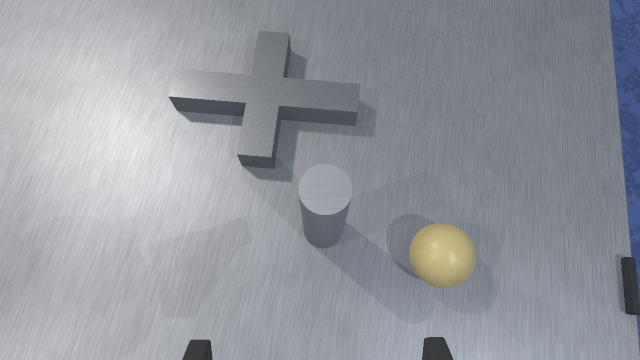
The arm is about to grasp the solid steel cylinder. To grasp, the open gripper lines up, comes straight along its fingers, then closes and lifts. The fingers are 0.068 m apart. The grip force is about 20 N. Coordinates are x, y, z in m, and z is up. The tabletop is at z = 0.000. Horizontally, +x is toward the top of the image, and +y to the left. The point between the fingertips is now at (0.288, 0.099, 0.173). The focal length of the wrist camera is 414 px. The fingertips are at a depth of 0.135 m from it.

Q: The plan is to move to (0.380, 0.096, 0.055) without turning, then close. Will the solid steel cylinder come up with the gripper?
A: Yes
